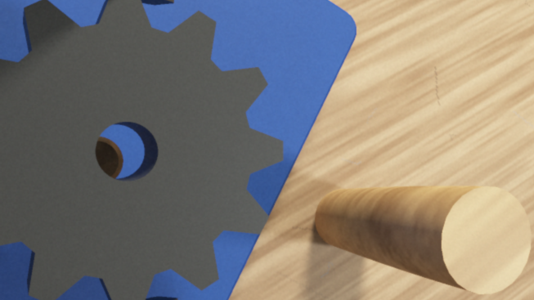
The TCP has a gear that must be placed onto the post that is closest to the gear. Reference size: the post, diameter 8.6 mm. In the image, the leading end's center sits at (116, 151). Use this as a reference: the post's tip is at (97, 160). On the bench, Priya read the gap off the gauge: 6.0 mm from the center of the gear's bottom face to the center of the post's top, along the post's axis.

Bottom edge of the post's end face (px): (97, 180)
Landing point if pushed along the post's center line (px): (112, 152)
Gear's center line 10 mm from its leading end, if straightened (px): (124, 150)

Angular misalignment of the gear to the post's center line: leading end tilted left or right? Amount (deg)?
0 degrees
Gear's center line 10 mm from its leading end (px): (124, 151)
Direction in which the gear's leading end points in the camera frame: [-0.46, -0.02, 0.89]
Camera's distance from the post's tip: 13.7 cm

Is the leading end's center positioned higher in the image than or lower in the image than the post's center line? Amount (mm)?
2 mm higher
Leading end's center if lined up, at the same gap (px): (101, 160)

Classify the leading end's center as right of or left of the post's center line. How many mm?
2 mm right

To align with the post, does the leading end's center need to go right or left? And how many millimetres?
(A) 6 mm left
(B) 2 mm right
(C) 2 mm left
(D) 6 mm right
C
